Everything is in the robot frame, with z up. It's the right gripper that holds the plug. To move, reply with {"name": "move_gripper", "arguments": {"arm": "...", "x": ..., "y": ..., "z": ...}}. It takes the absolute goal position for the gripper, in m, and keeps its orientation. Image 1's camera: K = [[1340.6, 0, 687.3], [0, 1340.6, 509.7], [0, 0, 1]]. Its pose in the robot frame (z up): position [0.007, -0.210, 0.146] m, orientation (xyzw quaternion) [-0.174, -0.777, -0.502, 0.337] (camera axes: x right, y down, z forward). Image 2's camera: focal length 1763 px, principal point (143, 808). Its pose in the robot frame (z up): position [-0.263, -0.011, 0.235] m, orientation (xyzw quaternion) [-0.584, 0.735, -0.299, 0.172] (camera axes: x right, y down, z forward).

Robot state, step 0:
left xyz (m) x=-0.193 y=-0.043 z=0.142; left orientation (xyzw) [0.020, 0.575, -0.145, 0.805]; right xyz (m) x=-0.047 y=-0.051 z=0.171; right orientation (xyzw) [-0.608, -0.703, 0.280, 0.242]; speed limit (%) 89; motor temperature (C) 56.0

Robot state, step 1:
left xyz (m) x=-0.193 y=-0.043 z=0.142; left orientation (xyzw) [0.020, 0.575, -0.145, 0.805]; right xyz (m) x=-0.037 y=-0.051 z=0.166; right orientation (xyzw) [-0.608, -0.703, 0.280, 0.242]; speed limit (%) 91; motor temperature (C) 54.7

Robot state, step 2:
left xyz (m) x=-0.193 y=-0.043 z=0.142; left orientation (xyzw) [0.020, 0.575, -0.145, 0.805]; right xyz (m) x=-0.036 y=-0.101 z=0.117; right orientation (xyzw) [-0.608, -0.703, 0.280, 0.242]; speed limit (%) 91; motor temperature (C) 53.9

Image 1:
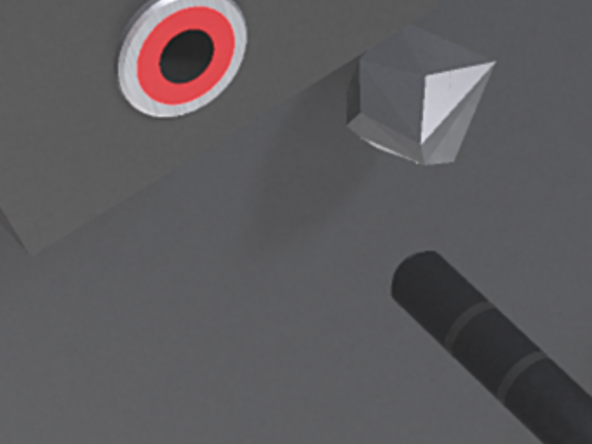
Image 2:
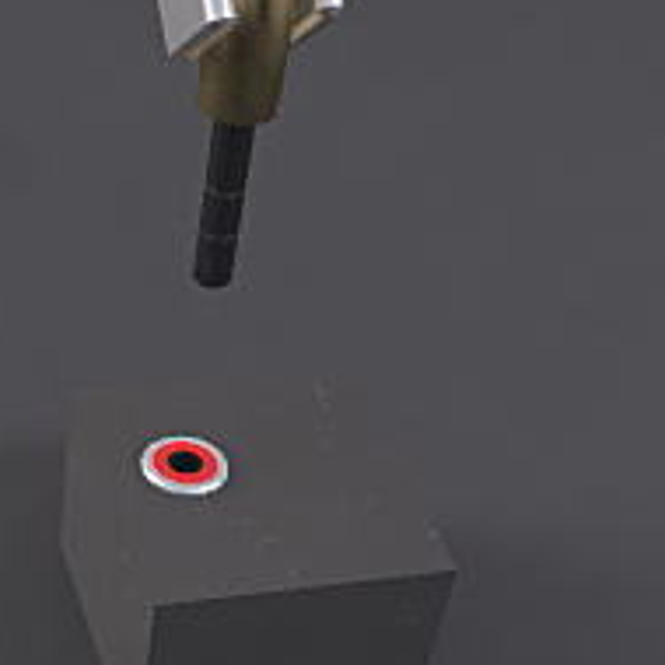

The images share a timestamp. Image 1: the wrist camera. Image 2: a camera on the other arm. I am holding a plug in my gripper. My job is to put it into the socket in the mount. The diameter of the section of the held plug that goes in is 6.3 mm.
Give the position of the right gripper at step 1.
x=-0.037 y=-0.051 z=0.166
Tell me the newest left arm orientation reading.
[0.020, 0.575, -0.145, 0.805]
